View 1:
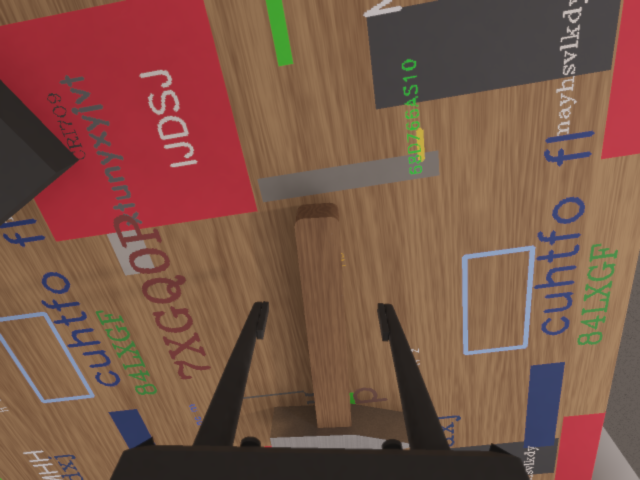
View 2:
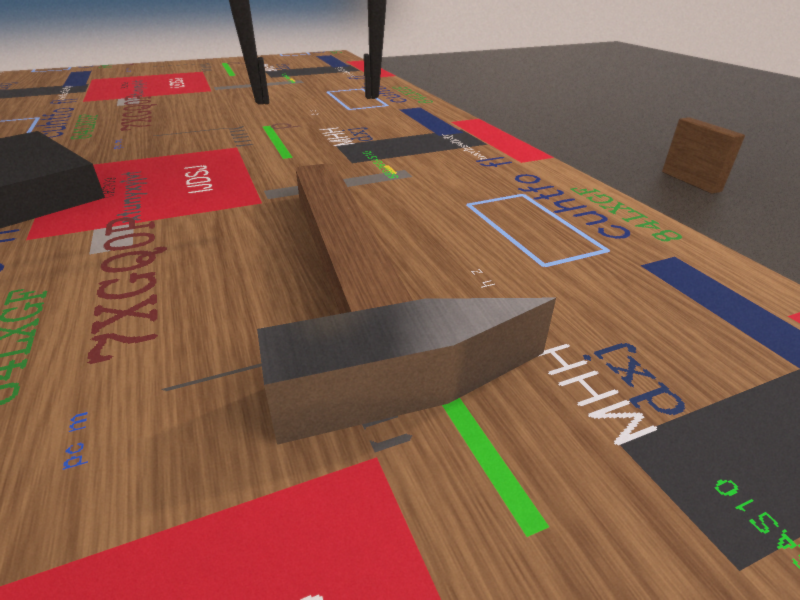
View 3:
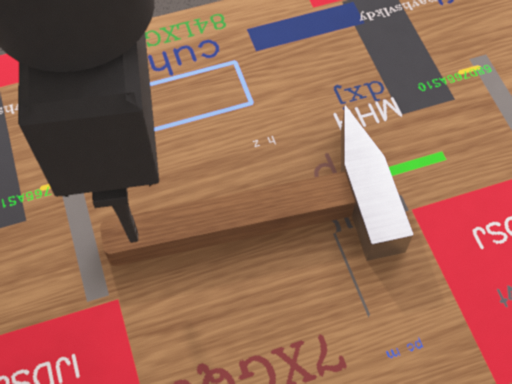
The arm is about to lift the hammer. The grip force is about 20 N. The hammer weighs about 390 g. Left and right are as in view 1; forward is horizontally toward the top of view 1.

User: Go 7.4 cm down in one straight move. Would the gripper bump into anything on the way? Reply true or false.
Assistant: true
